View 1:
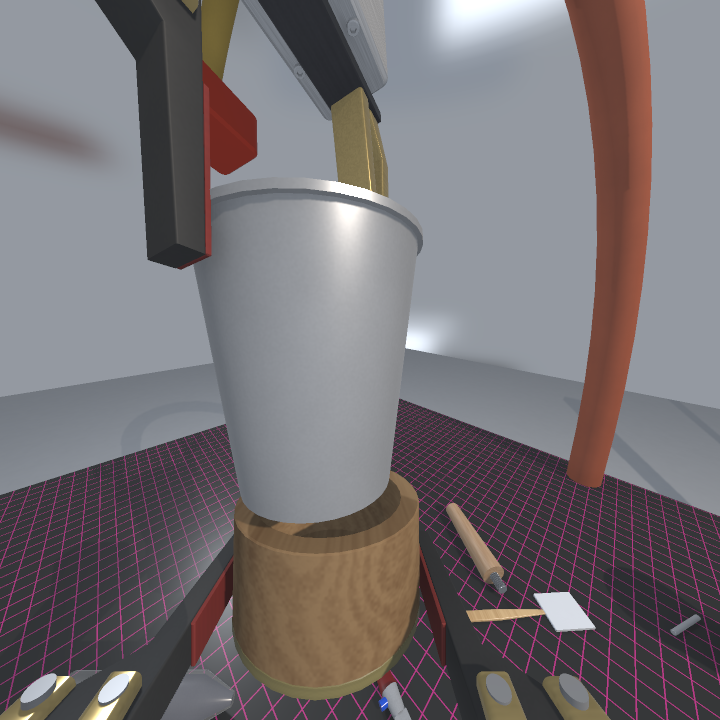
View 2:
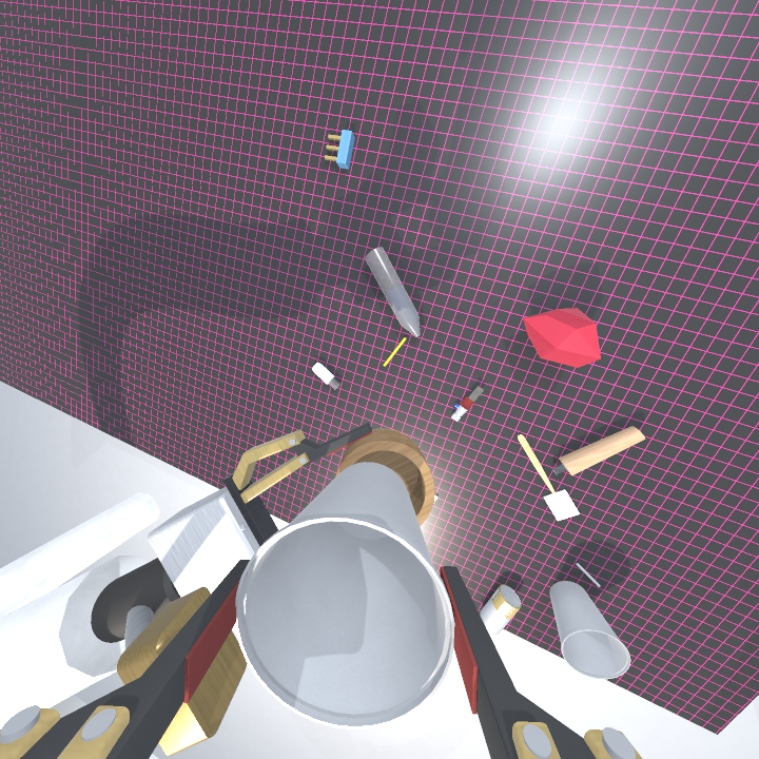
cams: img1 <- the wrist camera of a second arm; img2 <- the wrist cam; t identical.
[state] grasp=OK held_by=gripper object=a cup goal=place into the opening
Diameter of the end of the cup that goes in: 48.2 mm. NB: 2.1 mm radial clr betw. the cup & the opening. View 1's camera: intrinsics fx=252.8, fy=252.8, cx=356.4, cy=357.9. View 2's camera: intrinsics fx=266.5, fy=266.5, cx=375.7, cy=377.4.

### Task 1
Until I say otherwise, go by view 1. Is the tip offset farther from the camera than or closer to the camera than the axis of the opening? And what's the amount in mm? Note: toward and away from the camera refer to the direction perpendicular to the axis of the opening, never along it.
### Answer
Closer, 8 mm

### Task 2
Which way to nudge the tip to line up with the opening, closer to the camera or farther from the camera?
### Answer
Farther

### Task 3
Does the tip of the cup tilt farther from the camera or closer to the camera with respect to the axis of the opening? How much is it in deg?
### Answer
Farther, 5 degrees

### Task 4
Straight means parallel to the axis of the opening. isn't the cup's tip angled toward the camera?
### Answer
no

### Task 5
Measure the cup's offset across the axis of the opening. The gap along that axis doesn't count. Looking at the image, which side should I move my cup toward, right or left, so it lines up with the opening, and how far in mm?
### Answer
Right, 4 mm

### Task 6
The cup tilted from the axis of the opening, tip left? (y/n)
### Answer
No
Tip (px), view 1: (318, 474)
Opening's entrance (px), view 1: (330, 491)
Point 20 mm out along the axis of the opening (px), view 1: (330, 437)
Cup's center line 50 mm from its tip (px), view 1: (313, 327)
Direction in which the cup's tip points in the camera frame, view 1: [0.02, 1.00, 0.05]
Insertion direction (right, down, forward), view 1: [0.00, 1.00, -0.04]
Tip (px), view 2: (368, 501)
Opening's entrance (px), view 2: (384, 491)
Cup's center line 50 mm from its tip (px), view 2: (354, 565)
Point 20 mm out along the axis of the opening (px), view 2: (385, 507)
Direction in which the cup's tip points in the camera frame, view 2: [0.09, -0.06, 0.99]
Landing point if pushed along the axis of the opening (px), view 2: (369, 493)
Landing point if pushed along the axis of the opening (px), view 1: (317, 504)

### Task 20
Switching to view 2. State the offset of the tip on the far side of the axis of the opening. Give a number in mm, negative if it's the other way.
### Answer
1
